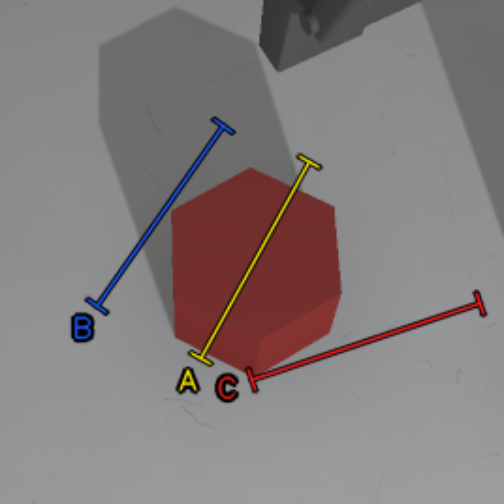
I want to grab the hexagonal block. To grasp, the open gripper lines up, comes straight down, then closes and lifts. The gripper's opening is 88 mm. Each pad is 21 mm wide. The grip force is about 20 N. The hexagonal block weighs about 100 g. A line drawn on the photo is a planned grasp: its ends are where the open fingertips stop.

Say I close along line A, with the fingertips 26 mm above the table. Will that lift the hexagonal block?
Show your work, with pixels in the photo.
Open fingertips: (200, 358) and (309, 161)
Way in: clear.
The fingers overlap it by 13 mm from their tips.
Width at the pads: 57 mm
Once gripped, the pads press on it head-on.
Weight: about 100 g
Center of mass: (252, 273), 1 mm horizontally from the middle of where it's gripped
The pads can hold that.
Answer: Yes
